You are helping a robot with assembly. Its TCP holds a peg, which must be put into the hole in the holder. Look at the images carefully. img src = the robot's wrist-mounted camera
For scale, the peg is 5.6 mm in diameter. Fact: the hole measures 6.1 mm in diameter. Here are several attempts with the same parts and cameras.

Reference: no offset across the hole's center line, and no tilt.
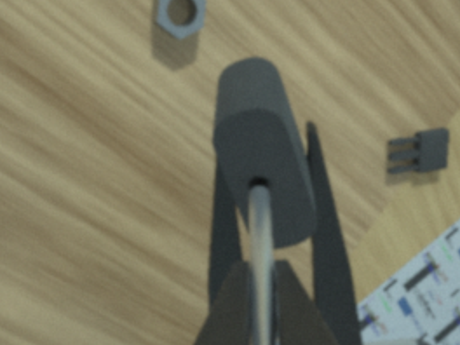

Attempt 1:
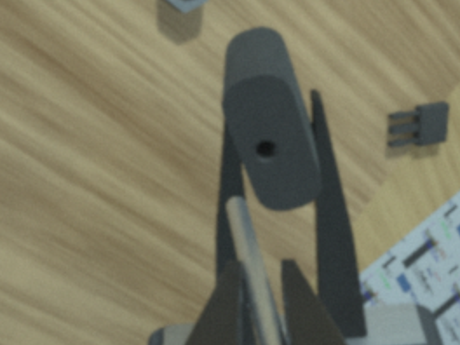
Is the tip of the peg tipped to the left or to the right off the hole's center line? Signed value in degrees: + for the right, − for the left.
-7
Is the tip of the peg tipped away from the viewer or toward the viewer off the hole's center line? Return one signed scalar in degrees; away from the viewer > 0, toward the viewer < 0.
7
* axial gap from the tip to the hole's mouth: 17.7 mm

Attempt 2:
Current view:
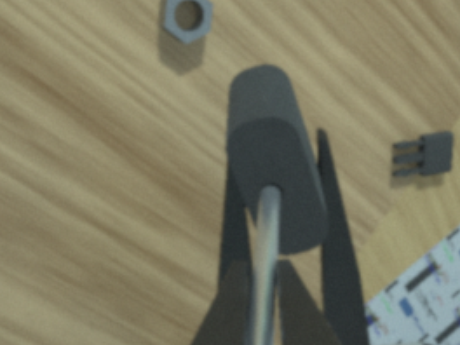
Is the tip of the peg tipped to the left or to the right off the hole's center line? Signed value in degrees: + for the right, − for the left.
4
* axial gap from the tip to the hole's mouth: 5.0 mm

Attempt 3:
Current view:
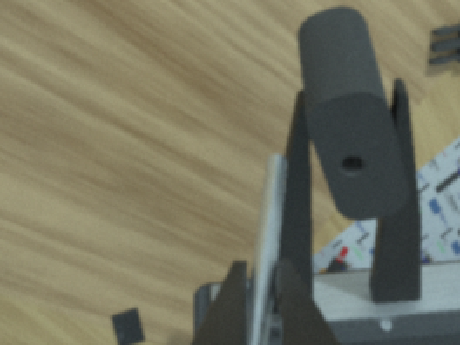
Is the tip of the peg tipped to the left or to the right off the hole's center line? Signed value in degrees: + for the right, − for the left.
8
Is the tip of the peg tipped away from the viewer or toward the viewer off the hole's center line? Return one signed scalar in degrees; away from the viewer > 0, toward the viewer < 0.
-6
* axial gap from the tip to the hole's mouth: 0.6 mm

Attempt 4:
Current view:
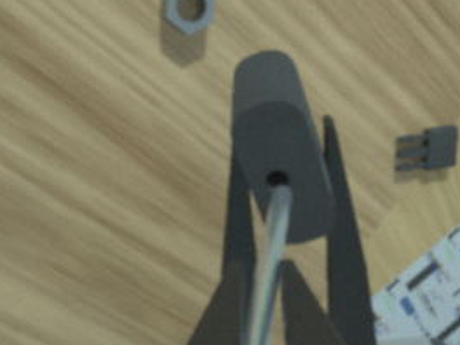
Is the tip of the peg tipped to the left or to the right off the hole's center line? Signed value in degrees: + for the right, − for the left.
8
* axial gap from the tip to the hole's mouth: 3.0 mm

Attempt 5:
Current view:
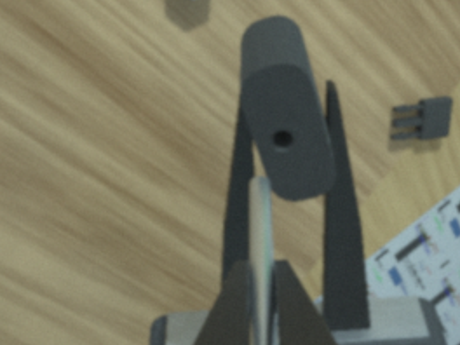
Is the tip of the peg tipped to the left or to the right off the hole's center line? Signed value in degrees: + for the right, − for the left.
0
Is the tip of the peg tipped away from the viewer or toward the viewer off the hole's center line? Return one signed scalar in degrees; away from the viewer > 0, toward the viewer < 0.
-3
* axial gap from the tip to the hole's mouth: 18.7 mm
